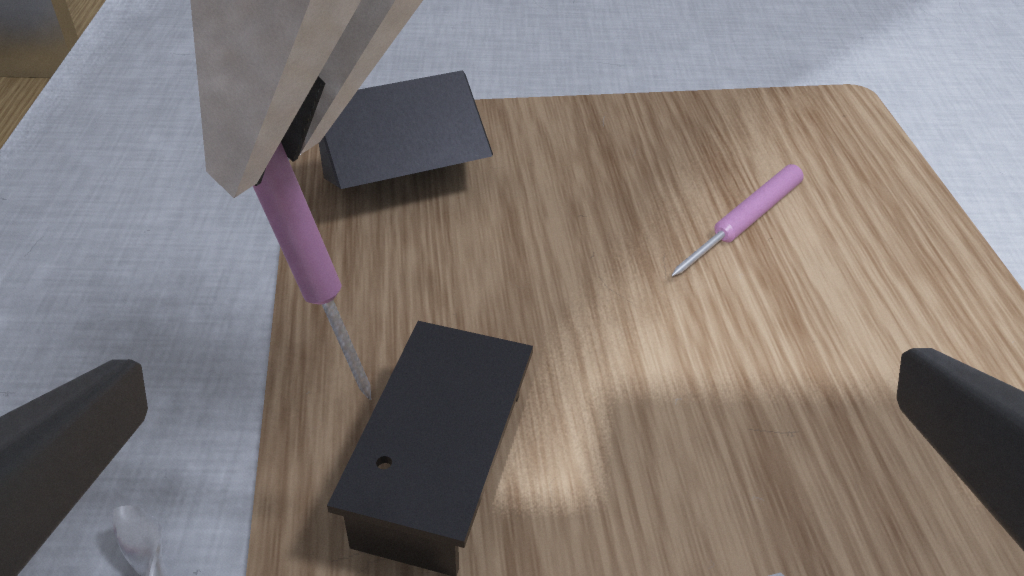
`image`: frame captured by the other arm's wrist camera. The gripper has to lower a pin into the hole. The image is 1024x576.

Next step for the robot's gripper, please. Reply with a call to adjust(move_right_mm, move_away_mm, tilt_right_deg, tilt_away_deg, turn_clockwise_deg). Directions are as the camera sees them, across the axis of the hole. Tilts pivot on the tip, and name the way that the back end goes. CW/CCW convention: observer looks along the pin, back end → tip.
adjust(1.6, -3.3, 13, -12, 0)
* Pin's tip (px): (370, 399)
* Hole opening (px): (384, 462)
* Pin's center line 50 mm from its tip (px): (306, 254)
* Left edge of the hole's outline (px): (376, 463)
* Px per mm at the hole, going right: 3.4
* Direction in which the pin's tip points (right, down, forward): [0.24, 0.80, 0.55]
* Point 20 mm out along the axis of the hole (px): (378, 421)
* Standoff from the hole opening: 26.3 mm
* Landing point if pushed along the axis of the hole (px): (377, 454)
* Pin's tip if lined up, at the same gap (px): (377, 407)
